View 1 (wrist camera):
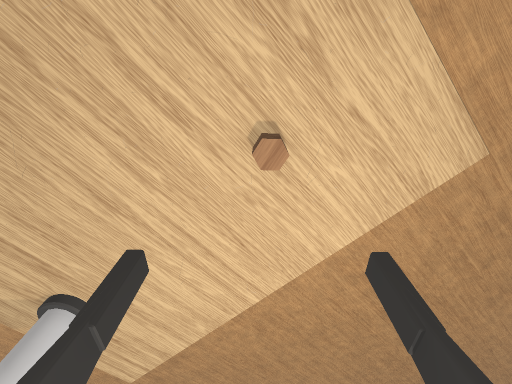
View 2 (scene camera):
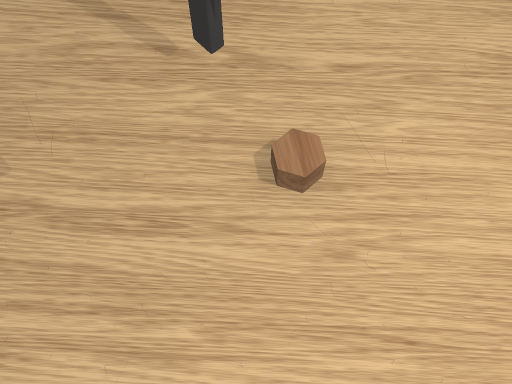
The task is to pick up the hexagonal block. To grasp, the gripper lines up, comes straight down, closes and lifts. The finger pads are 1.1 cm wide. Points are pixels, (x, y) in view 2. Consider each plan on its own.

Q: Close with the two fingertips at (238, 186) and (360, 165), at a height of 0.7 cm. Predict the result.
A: It's held firmly, and lifts cleanly.

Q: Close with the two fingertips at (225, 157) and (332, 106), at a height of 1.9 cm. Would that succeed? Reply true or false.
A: false

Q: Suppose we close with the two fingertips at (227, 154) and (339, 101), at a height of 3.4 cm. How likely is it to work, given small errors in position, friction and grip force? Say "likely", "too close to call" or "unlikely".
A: unlikely

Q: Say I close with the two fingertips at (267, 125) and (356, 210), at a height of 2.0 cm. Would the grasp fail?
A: No.

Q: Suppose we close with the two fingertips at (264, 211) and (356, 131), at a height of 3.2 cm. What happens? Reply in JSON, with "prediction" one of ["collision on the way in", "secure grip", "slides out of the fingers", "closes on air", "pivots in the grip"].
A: {"prediction": "closes on air"}

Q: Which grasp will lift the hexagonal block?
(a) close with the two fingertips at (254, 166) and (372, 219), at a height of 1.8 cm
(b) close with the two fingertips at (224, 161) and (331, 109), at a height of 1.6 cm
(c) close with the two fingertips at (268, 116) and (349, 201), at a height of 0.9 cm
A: (c)
